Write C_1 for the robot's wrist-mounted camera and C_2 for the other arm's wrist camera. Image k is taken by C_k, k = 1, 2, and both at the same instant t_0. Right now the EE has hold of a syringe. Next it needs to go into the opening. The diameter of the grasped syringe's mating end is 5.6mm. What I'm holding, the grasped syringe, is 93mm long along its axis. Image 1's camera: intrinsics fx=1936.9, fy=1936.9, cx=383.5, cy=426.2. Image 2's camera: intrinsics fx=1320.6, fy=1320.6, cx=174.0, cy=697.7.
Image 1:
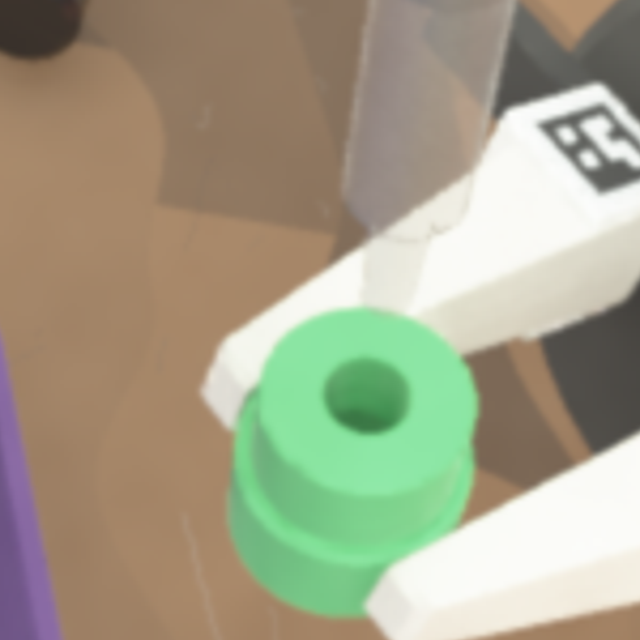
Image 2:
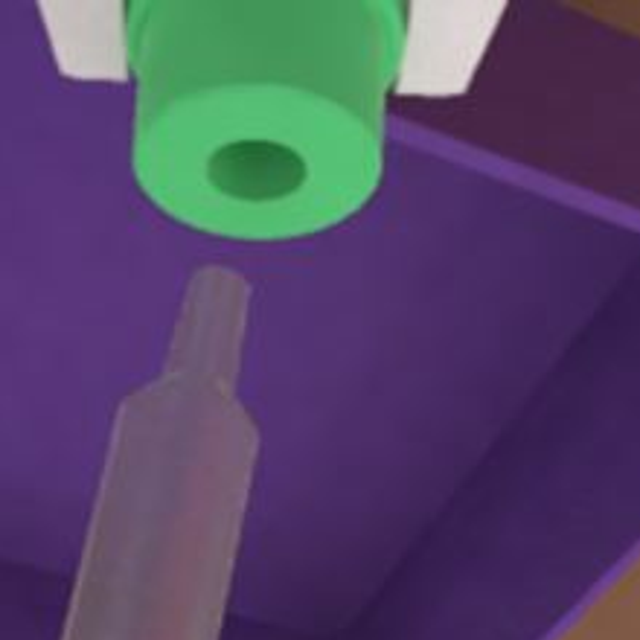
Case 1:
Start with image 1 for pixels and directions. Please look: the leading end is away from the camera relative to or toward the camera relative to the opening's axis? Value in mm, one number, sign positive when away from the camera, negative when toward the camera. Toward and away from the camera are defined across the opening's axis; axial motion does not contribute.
3
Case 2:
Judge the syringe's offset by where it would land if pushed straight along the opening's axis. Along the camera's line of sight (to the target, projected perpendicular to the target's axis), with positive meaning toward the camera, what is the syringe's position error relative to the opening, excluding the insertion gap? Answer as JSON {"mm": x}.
{"mm": -3}
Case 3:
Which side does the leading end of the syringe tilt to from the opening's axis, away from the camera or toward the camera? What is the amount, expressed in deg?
Toward, 9°
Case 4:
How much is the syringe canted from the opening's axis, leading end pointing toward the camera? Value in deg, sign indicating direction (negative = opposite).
9
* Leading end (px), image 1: (386, 299)
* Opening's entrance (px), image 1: (367, 395)
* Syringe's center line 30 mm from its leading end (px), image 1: (437, 25)
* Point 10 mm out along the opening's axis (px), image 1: (380, 336)
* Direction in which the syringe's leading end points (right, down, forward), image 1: [-0.13, 0.63, 0.76]
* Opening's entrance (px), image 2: (255, 171)
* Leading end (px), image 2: (220, 285)
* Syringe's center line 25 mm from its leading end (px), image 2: (154, 574)
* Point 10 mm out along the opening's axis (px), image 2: (248, 283)
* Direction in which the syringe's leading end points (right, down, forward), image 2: [0.20, -0.93, 0.31]
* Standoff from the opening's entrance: 11 mm
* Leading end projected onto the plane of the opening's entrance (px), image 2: (229, 154)
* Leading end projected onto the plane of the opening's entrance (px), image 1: (371, 368)
